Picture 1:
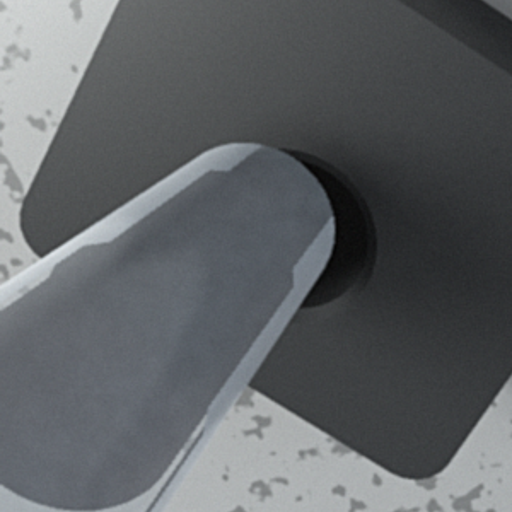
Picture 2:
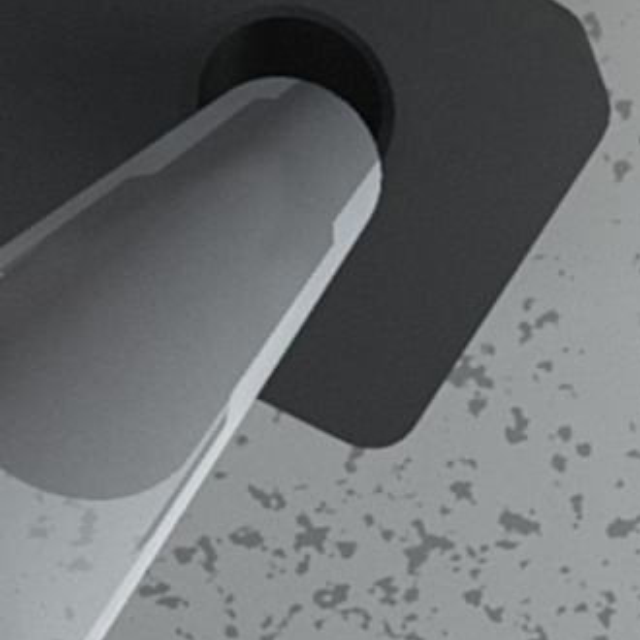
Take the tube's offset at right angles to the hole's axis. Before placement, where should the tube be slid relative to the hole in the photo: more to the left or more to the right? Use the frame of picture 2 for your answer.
It should be slid more to the left.
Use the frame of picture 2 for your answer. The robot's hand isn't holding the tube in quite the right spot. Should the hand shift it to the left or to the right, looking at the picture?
It should shift it to the left.
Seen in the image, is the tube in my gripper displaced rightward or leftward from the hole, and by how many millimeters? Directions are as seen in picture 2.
Rightward, 1.4 mm
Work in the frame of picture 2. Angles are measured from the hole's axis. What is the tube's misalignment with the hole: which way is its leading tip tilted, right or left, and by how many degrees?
Right, 5 degrees
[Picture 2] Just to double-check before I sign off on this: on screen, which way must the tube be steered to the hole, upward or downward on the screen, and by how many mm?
Upward, 5.5 mm
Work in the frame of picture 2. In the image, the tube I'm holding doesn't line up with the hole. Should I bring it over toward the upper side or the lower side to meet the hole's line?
upper
